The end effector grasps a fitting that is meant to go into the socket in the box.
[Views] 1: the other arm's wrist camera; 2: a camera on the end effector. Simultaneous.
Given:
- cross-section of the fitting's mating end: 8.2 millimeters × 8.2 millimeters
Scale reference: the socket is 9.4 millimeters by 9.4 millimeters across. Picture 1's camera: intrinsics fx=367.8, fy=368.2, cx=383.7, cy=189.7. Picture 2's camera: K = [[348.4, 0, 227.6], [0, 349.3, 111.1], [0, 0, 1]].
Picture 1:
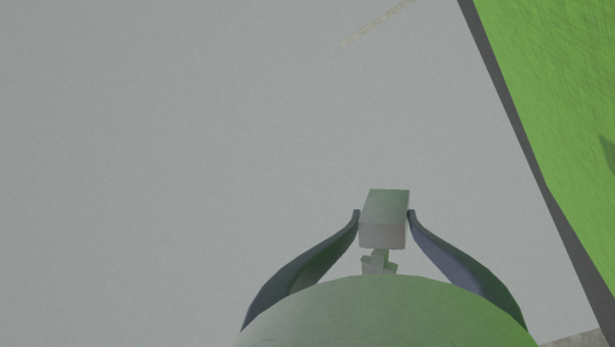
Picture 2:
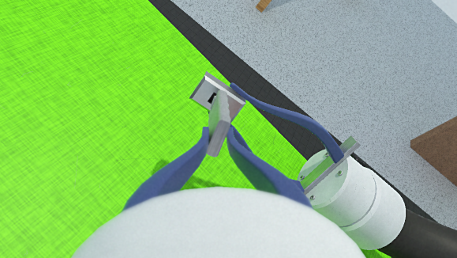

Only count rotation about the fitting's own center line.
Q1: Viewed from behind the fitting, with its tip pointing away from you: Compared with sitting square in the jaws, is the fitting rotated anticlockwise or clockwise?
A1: Clockwise
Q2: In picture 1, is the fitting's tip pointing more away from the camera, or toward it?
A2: Toward
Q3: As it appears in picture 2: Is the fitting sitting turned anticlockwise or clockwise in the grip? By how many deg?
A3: 21.6° clockwise
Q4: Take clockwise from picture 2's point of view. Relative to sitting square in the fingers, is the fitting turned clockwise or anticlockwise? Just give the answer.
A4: Clockwise
